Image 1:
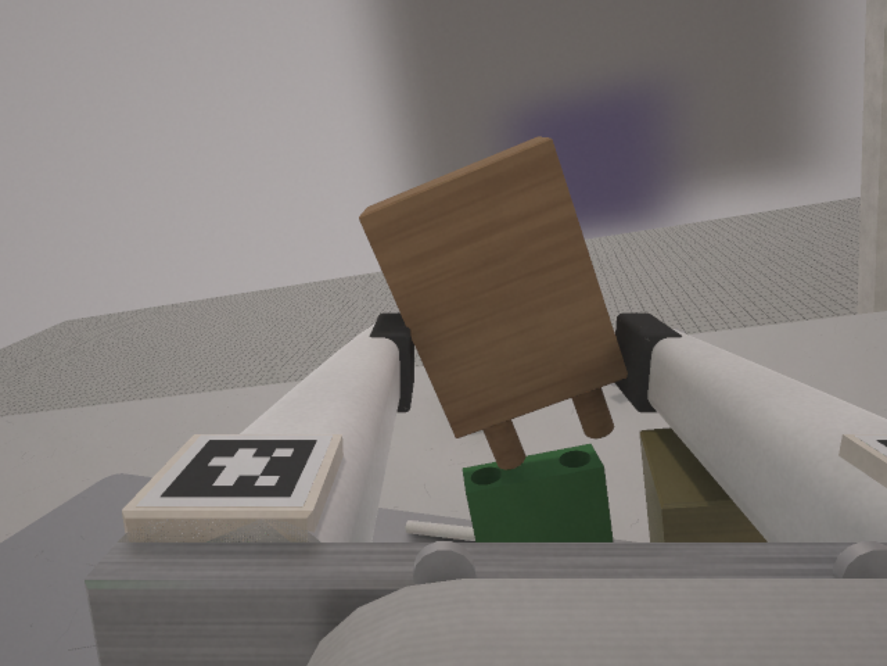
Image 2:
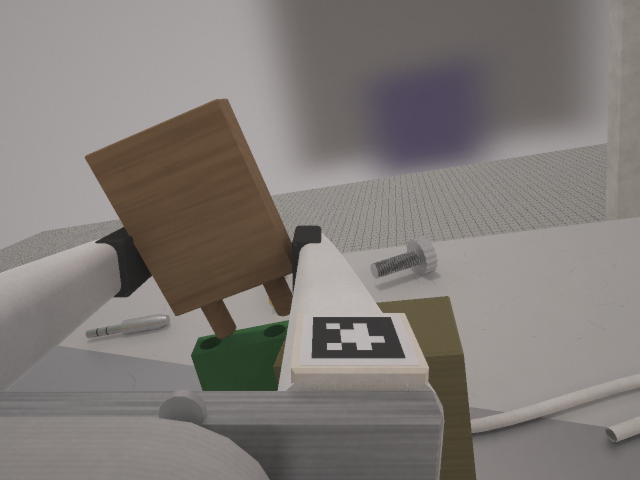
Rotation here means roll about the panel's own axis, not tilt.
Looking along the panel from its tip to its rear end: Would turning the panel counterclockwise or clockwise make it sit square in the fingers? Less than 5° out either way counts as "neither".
neither
